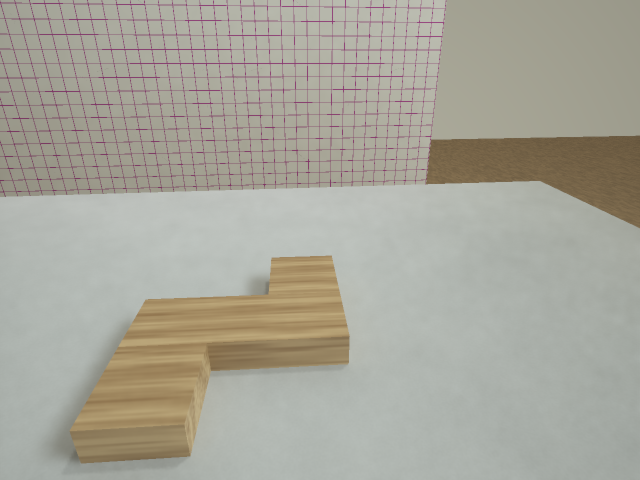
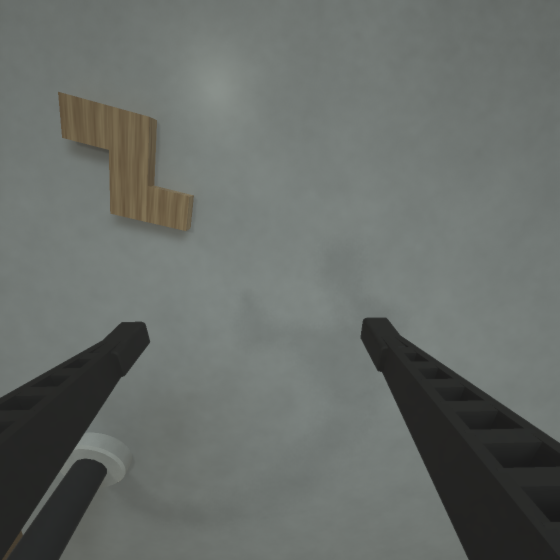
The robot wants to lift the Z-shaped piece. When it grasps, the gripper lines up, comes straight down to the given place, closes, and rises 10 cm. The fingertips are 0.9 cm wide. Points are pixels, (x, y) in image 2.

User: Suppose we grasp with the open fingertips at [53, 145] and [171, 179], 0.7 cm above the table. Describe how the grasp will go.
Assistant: It's held firmly, and lifts cleanly.
